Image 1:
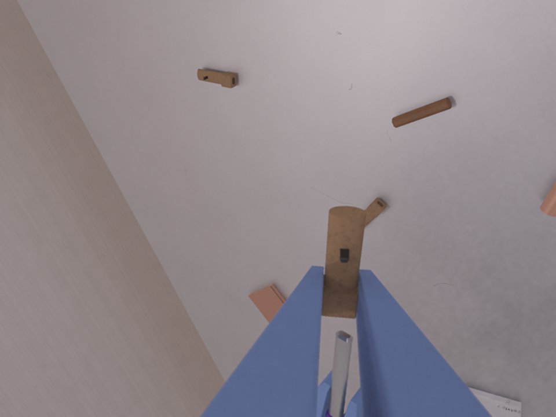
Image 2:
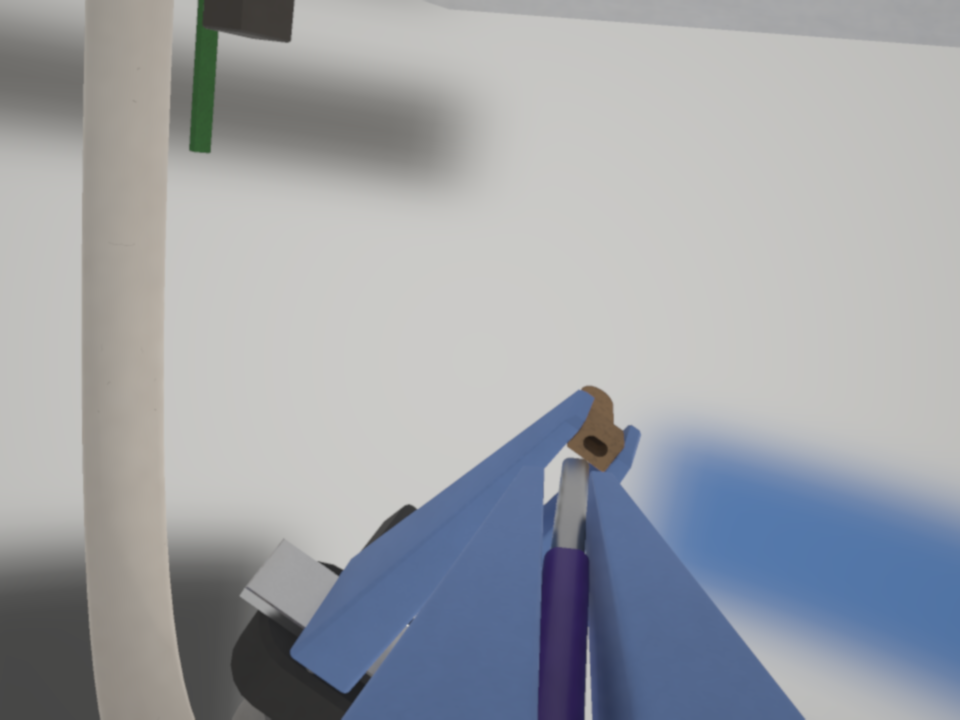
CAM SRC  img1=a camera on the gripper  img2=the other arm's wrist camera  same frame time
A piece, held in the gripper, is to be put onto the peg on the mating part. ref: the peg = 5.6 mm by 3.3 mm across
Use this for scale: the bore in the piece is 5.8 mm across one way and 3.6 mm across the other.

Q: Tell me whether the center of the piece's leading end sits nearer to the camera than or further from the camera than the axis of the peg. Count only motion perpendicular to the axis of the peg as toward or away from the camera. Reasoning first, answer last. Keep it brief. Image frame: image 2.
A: Image 2: leading end at (595, 446), peg at (575, 464)
Image 1: leading end at (338, 308), peg at (344, 334)
Let g be the gap along the axis, d the offset away from image 2's camera, and s the offset to the right in image 2
s ≈ 3.9 mm
In image 2 it looks 4.2 mm out along the axis: 0.36 g - 0.93 d + 0.03 s = 4.2
In image 1 it looks 7.2 mm out along the axis: 0.65 g - 0.66 d + 0.36 s = 7.2
Solving: g = 7.3 mm, d = -1.5 mm
So: nearer

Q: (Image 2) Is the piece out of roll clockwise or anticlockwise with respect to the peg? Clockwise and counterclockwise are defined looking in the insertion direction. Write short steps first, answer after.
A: Across its leading end, its midline runs from (576, 432) to (614, 460)
Matched to the peg, that would run from (571, 444) to (619, 448)
So it's rolled about 32° anticlockwise
So: anticlockwise

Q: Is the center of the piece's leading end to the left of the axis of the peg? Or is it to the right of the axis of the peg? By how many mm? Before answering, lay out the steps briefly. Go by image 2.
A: Leading end at (595, 446), peg at (575, 464)
Gap along the axis ≈ 7.3 mm
Pushed straight on, it lands at (595, 458)
Its miss has a component of 19.0 px to the right
Scale that way ≈ 4.89 px/mm
Offset = 19.0 / 4.89 = 3.9 mm
So: right, 3.9 mm

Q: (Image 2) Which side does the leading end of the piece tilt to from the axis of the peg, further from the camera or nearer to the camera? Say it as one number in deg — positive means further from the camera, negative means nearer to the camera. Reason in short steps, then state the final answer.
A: Leading end at (595, 446)
30 mm back along its center line: (596, 405)
If it were straight, that would be at (596, 405)
The difference has a component of 0.0 px further from the camera
At about 3.85 px/mm, that's 0.0 / 3.85 = 0.0 mm
Its back end leans asin(0.0 / 30) = 0° that way
So: 0
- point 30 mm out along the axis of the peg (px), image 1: (352, 258)
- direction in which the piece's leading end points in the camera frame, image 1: [0.01, 0.82, 0.58]
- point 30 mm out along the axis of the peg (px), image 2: (579, 419)
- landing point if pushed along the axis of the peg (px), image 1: (336, 324)
